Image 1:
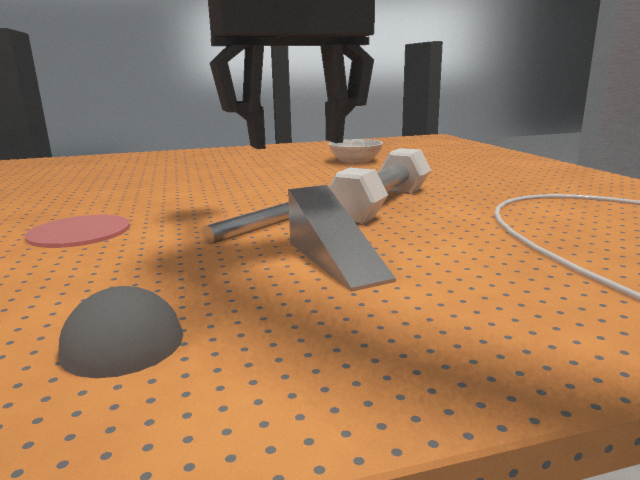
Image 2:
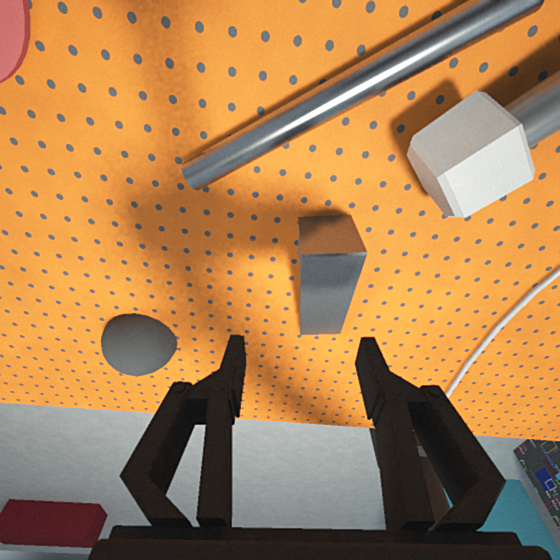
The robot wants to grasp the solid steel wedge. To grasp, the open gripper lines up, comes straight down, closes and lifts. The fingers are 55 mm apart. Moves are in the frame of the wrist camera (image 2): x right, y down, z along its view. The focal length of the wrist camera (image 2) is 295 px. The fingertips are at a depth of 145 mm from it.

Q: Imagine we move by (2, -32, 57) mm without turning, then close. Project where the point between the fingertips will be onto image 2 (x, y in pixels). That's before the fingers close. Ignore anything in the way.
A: (298, 283)

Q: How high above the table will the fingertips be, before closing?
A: 25 mm

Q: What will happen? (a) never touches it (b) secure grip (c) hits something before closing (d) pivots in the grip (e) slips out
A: c
